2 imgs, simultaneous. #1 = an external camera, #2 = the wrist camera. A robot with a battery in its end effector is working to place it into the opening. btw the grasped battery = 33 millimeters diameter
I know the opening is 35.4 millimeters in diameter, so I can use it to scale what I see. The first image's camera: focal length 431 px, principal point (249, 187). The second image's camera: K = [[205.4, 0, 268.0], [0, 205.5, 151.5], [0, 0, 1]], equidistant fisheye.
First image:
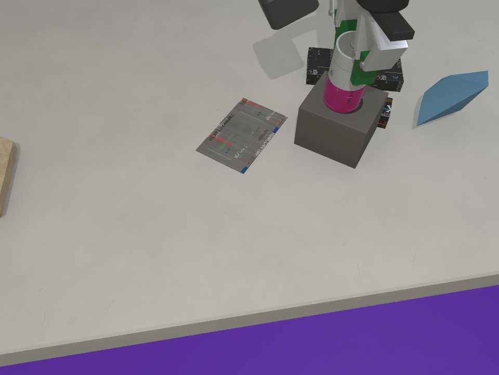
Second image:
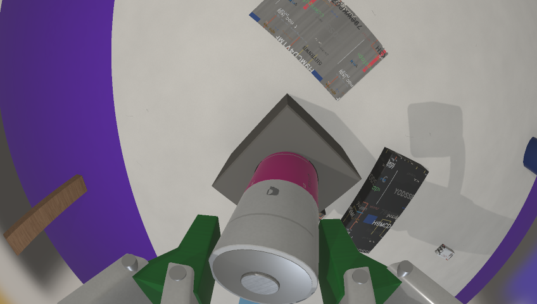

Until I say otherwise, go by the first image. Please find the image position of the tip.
(341, 98)
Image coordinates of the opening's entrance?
(343, 99)
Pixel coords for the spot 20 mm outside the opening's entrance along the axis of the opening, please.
(347, 82)
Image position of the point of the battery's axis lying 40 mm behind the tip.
(351, 65)
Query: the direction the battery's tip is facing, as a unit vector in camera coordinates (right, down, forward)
[-0.02, 0.50, 0.87]
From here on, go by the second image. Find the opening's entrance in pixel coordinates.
(285, 182)
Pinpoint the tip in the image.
(286, 180)
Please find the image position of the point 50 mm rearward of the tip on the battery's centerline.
(267, 254)
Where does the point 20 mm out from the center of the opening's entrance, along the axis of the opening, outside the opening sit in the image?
(285, 204)
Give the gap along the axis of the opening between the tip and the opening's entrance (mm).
2 mm
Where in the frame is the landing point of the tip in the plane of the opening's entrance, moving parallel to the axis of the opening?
(286, 178)
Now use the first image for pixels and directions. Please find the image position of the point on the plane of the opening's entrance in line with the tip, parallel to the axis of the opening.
(340, 100)
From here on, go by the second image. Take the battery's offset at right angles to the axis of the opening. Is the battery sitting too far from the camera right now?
No
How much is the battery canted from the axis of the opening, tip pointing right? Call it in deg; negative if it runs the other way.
6
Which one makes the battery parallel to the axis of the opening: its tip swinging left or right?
left
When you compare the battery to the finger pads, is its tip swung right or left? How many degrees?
right, 11°
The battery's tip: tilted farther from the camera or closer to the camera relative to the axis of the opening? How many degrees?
farther, 1°
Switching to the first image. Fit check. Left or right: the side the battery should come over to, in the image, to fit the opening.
Right
